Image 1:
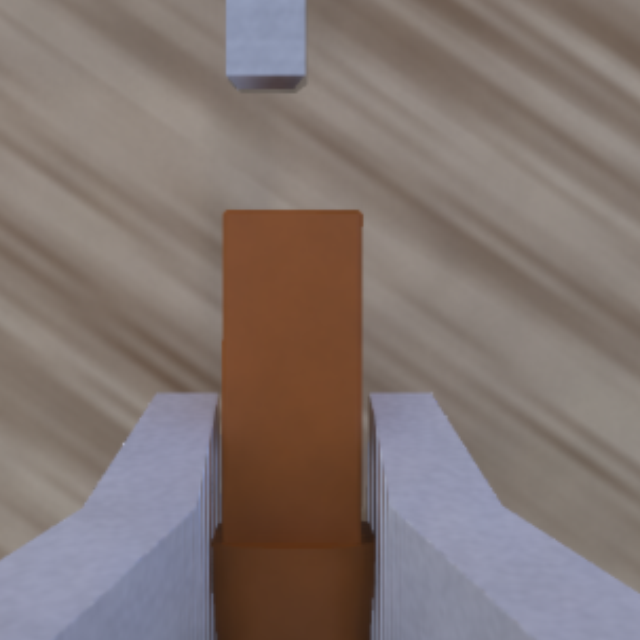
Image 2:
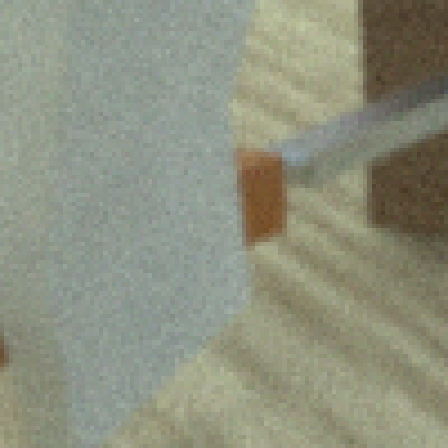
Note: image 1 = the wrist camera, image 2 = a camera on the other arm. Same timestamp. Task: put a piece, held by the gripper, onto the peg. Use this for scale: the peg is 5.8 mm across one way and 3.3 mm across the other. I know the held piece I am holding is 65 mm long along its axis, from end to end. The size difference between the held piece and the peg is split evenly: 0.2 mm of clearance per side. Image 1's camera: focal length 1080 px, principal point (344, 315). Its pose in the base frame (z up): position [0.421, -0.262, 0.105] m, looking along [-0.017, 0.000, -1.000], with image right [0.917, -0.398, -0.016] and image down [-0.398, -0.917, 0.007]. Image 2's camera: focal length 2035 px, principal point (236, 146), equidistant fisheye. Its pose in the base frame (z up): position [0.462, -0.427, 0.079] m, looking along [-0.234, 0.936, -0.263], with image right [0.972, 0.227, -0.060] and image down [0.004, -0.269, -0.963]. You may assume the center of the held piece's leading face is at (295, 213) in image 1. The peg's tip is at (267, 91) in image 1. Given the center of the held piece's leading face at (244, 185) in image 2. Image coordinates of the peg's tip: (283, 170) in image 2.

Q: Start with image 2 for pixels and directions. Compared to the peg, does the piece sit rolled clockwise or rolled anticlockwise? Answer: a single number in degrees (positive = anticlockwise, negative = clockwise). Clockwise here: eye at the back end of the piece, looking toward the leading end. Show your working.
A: Across its leading end, its midline runs from (241, 147) to (246, 224)
Matched to the peg, that would run from (241, 147) to (246, 224)
So it's rolled about 0°
Answer: 0
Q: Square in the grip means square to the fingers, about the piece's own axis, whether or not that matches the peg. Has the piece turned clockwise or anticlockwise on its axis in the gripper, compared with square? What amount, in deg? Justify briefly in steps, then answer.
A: Across its leading end, its midline runs from (241, 147) to (246, 224)
Square in the fingers, that would run from (243, 147) to (244, 223)
So it's rolled about 4° anticlockwise
Answer: Anticlockwise, 4°
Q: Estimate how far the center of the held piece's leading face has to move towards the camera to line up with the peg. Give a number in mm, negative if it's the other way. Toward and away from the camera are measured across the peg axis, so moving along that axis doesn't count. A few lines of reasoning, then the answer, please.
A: Image 2: leading end at (244, 185), peg at (283, 170)
Image 1: leading end at (295, 213), peg at (267, 91)
Let g be the gap along the axis, d the offset away from image 2's camera, and s the offset downward in image 2
s ≈ -0.1 mm
In image 2 it looks 3.8 mm out along the axis: 0.63 g + 0.77 d = 3.8
In image 1 it looks 8.7 mm out along the axis: 0.98 g + 0.1 d + 0.17 s = 8.7
Solving: g = 9.2 mm, d = -2.6 mm
Answer: -2.6
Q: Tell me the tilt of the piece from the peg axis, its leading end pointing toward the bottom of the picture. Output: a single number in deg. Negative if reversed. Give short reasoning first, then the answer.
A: Leading end at (244, 185)
10 mm back along its center line: (176, 215)
If it were straight, that would be at (176, 215)
The difference has a component of 0.1 px toward the bottom of the picture
At about 11.39 px/mm, that's 0.1 / 11.39 = 0.0 mm
Its back end leans asin(0.0 / 10) = 0° that way
Answer: 0
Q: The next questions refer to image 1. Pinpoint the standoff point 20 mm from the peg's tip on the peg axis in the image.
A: (266, 362)
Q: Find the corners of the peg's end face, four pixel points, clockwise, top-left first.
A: (238, 88), (294, 88), (295, 93), (240, 93)
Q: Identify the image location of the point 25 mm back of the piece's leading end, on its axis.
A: (294, 557)
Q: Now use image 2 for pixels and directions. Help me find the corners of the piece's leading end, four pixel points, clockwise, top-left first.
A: (199, 141), (285, 153), (290, 231), (204, 217)
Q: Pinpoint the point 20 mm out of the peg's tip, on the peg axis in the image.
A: (151, 228)
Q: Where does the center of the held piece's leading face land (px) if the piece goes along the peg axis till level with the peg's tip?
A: (301, 160)
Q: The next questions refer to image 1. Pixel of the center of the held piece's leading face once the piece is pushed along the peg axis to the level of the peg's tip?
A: (295, 87)
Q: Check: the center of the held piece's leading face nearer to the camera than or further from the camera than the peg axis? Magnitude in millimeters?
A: Nearer, 1.4 mm
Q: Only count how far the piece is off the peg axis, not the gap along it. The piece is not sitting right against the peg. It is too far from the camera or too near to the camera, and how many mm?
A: Too near to the camera, by 1.4 mm.
